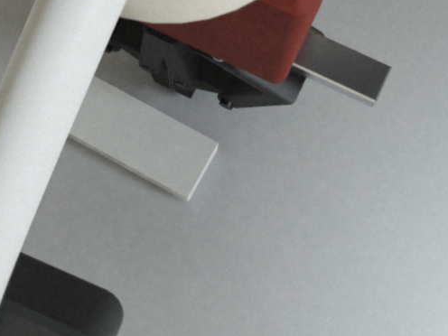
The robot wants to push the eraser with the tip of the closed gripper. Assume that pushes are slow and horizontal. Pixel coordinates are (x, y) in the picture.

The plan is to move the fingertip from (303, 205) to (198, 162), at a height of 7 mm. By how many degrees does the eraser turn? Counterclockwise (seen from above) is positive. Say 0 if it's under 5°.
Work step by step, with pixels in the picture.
In the picture, it goes mostly left.
The center of mass is at (134, 135).
The push's line passes through the center of mass.
Pushing left, through the center of mass, slides it with almost no turn.
Answer: 0
